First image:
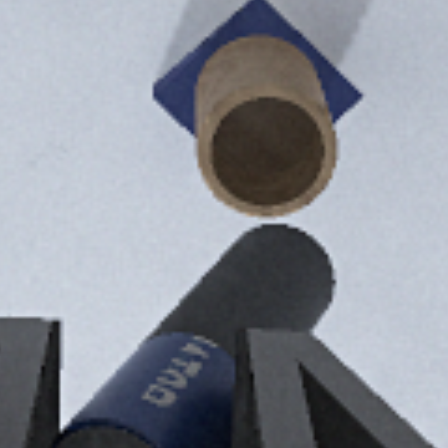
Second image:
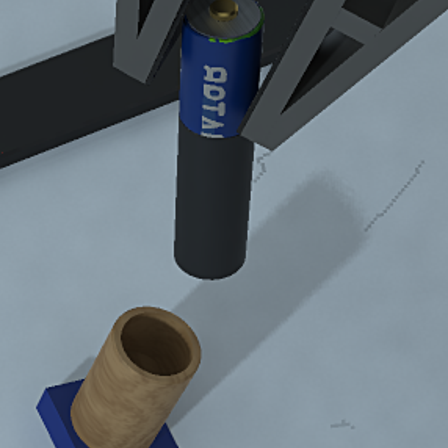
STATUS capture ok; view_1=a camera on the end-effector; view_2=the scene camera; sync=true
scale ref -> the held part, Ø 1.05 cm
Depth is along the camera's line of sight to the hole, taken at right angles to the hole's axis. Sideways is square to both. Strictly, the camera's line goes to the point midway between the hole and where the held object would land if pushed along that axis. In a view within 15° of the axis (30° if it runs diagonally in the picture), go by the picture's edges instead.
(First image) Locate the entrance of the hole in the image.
(267, 152)
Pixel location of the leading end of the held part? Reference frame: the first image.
(280, 276)
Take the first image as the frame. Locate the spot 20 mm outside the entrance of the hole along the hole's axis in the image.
(277, 211)
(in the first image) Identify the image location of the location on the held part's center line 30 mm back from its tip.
(175, 408)
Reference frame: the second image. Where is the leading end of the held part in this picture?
(209, 256)
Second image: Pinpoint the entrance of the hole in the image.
(157, 343)
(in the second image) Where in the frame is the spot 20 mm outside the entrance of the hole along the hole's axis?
(199, 270)
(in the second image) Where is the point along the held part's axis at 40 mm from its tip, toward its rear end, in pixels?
(222, 38)
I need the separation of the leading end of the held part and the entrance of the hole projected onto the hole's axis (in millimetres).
28 mm
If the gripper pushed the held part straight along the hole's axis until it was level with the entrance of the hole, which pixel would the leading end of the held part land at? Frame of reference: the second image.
(149, 359)
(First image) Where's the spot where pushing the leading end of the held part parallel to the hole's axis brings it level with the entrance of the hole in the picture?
(266, 184)
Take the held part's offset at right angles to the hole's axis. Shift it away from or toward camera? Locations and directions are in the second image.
Away
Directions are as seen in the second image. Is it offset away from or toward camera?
Toward
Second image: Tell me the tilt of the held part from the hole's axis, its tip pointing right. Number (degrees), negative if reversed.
18
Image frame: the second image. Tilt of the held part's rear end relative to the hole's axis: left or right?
left
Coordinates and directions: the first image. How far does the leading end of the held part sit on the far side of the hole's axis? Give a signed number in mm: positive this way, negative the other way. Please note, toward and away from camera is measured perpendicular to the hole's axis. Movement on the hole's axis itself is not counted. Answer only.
4
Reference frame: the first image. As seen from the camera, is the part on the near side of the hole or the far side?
far
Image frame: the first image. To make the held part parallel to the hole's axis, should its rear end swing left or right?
right
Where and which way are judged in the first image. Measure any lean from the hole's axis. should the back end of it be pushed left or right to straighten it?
right
